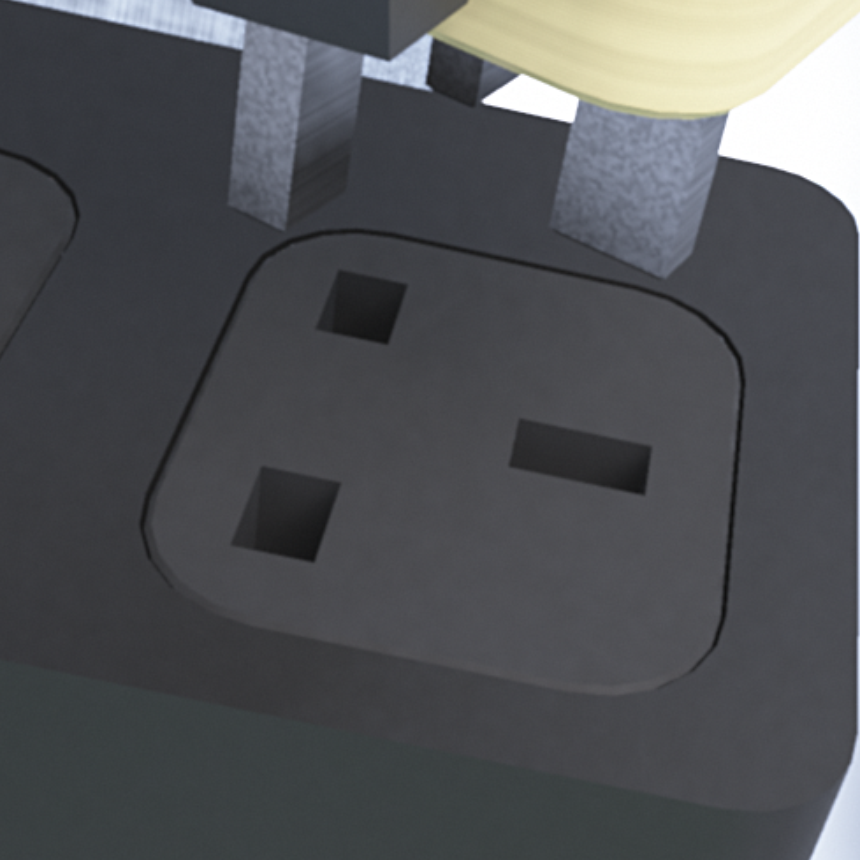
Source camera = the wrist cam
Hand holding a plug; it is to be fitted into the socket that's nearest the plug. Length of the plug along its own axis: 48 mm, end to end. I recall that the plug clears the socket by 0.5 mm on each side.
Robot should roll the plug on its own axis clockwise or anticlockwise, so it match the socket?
anticlockwise
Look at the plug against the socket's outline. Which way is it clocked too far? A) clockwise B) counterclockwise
A
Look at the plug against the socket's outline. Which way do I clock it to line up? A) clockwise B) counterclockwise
B
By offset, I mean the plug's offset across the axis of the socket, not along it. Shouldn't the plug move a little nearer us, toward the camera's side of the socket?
Yes
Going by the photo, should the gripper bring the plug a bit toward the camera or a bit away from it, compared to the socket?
A bit toward the camera, 5.2 mm.
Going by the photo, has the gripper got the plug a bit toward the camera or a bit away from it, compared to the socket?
A bit away from the camera, 5.2 mm.
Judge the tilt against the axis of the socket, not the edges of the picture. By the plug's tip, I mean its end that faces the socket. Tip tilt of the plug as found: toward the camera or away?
As found, the tip is tilted 3° toward the camera.
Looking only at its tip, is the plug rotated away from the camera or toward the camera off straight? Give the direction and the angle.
Toward the camera, 3°
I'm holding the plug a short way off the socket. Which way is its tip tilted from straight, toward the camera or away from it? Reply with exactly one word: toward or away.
toward
